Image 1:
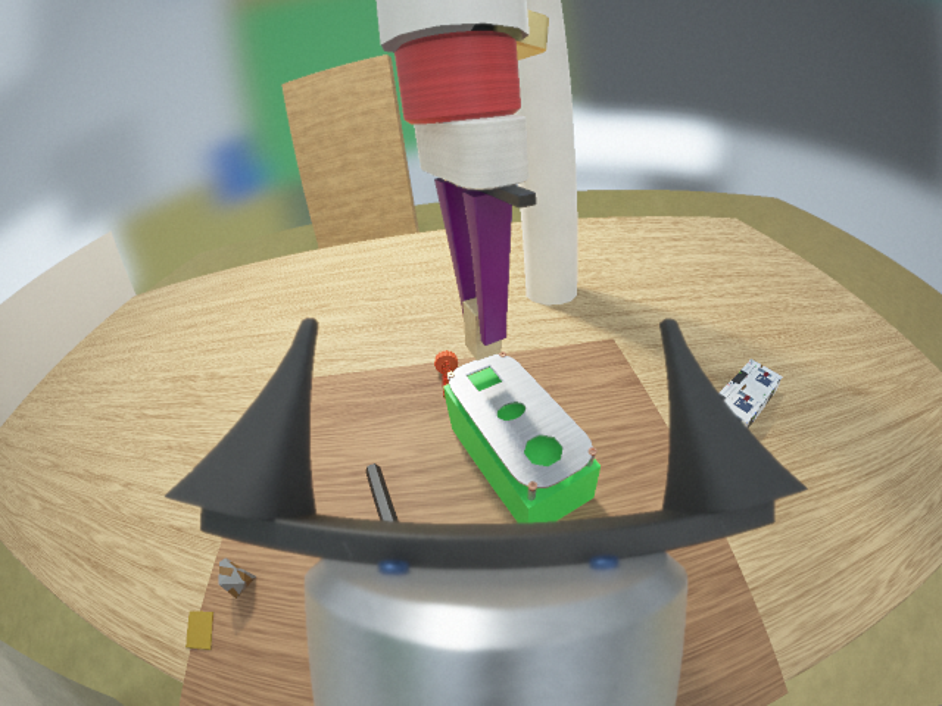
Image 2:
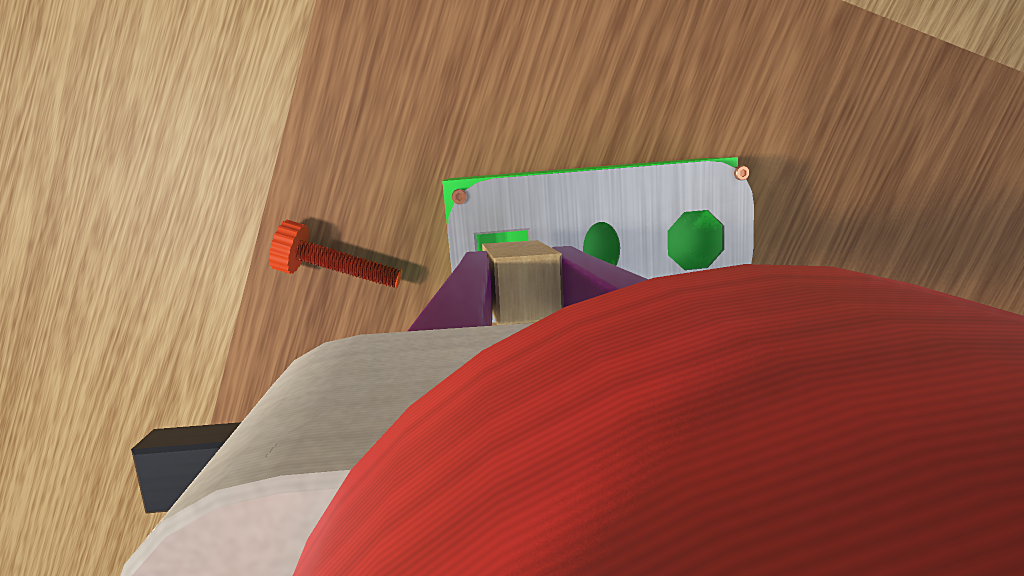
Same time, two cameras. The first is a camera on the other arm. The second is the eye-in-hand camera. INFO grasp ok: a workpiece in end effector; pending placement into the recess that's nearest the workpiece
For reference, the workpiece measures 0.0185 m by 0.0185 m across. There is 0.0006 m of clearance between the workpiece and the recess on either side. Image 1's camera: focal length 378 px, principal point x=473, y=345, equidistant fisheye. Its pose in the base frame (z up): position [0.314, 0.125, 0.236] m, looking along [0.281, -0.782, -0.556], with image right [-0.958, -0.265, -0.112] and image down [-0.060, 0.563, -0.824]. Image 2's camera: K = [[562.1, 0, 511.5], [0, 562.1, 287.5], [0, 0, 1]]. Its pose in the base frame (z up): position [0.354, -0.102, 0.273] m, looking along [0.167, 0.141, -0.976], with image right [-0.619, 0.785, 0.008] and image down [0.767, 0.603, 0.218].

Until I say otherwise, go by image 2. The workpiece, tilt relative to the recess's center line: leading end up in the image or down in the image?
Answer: down
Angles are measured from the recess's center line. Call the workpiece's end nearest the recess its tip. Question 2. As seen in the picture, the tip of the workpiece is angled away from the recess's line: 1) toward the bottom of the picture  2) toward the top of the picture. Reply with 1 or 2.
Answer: 1
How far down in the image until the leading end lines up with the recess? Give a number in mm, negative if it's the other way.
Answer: 0.6
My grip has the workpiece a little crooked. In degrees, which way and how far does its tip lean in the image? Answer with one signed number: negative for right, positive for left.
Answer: 2°
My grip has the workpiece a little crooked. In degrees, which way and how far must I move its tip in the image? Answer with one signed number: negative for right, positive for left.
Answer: -2°
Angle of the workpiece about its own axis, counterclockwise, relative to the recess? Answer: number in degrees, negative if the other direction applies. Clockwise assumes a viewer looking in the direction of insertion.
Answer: -2
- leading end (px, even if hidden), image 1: x=483, y=349
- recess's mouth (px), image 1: x=484, y=377
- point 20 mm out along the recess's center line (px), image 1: x=482, y=357
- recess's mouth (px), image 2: x=504, y=258
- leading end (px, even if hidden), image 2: x=511, y=269
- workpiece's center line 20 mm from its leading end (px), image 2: x=520, y=279
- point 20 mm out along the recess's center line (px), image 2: x=509, y=267
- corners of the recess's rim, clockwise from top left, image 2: x=476, y=235, x=528, y=230, x=531, y=281, x=480, y=286
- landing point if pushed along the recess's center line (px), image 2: x=503, y=256
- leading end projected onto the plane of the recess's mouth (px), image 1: x=484, y=377
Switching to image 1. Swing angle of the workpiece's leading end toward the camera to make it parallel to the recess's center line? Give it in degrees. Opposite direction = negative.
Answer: 1
